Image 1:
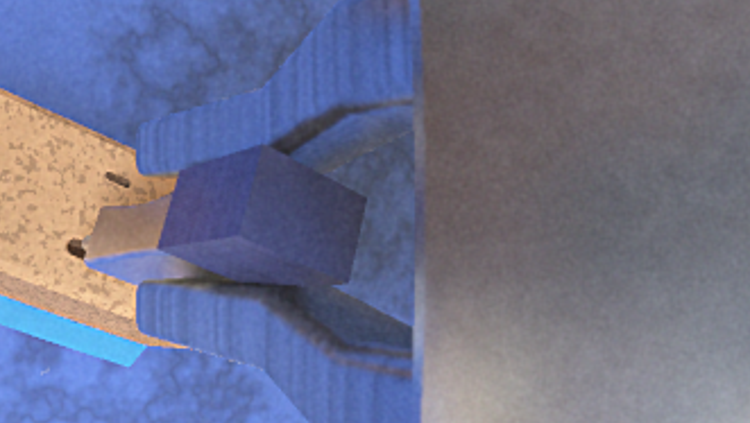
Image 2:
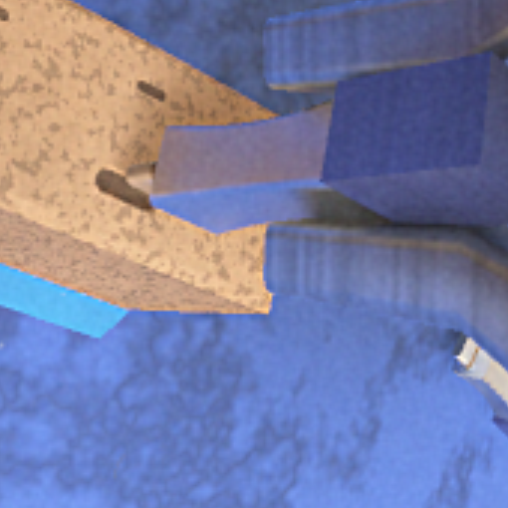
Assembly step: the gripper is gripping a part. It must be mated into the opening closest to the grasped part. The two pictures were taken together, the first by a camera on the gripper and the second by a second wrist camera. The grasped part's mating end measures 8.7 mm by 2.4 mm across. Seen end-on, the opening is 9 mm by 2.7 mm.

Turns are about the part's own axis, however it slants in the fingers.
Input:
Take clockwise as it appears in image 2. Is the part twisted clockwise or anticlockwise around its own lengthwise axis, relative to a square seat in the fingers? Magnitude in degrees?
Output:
clockwise, 20.9°

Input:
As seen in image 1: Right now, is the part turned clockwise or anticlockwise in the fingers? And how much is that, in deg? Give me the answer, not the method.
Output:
clockwise, 20.9°

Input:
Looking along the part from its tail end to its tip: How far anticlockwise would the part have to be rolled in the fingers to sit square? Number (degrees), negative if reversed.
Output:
20.9
